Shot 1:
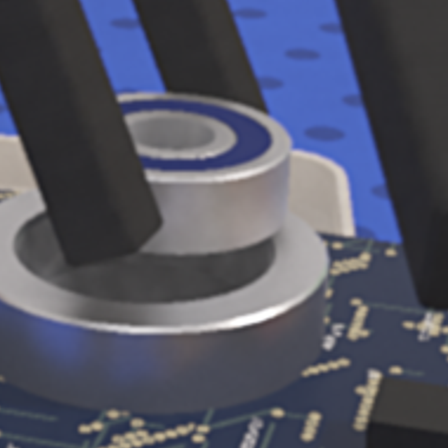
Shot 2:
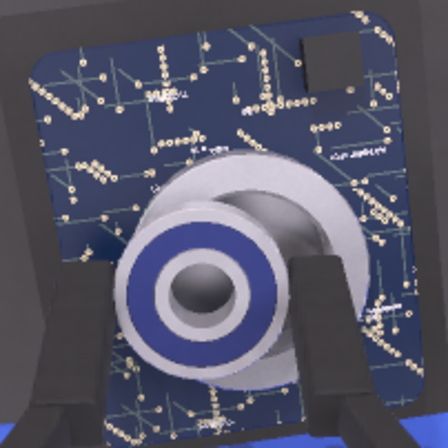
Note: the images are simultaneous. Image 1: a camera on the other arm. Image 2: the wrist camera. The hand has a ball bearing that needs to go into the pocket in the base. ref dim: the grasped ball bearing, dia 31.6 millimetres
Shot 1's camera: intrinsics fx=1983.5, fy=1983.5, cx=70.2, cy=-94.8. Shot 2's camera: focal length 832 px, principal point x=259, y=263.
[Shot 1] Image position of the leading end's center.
x=166, y=204
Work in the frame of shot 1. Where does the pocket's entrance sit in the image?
x=144, y=245
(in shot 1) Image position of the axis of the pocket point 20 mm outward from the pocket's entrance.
x=148, y=97
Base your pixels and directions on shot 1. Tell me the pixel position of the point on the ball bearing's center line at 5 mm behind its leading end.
x=168, y=168
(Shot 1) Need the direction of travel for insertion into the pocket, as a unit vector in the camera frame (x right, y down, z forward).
[-0.02, 0.97, 0.25]
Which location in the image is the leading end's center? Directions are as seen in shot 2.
x=202, y=283
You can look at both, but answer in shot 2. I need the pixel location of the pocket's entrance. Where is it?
x=250, y=276
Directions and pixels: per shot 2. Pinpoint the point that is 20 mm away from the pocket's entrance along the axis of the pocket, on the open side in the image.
x=257, y=304
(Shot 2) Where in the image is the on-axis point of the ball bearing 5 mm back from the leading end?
x=202, y=289
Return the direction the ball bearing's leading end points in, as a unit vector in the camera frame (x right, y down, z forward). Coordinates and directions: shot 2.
[-0.06, -0.21, 0.98]
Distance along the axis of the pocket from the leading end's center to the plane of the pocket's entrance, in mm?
2.1 mm
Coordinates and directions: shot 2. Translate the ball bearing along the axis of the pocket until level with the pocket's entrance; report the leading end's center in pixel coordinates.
x=202, y=280
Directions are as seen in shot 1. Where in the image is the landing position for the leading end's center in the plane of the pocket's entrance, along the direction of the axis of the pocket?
x=166, y=218
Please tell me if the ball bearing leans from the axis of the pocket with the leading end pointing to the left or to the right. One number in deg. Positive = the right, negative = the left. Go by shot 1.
-1
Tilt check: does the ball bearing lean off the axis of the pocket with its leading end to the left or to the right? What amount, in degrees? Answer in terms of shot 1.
1° left
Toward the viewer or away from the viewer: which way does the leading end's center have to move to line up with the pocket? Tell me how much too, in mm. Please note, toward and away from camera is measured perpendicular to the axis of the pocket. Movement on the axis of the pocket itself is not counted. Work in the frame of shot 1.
8.7 mm toward
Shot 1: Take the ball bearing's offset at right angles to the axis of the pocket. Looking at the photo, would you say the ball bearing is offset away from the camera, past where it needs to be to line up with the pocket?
Yes
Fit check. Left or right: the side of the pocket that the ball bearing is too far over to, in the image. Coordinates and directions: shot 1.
Right
